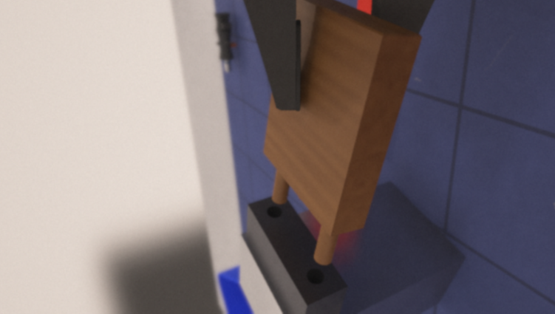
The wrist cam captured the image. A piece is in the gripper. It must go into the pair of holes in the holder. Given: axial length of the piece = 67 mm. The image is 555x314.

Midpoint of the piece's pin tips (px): (299, 227)
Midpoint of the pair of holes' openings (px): (293, 241)
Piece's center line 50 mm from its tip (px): (330, 78)
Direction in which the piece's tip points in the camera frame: [-0.15, 0.87, 0.47]
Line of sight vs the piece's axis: 50°
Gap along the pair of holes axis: 9.8 mm
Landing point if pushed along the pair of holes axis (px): (296, 246)
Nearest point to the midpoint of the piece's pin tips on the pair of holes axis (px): (296, 222)

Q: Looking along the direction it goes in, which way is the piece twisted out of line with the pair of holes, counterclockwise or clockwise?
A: It's twisted 2° clockwise out of line.

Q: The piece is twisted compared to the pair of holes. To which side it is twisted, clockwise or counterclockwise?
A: Clockwise

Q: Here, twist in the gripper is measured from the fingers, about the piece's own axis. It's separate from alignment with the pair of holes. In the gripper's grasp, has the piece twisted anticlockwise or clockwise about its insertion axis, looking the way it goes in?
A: Anticlockwise

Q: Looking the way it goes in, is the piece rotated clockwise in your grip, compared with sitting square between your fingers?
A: No

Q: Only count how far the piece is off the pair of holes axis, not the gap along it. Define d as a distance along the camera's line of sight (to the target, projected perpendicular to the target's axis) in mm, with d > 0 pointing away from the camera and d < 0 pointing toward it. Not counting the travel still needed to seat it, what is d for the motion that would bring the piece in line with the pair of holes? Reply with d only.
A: 1.9

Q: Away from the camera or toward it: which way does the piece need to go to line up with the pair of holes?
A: away

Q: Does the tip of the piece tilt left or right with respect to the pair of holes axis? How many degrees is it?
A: Left, 2°

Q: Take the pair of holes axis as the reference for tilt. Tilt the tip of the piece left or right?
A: Right

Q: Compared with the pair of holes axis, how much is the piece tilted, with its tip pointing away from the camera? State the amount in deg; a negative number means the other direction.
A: -10

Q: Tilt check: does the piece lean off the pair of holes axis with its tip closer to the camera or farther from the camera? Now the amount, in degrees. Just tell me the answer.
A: Closer, 10°
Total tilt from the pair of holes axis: 10°
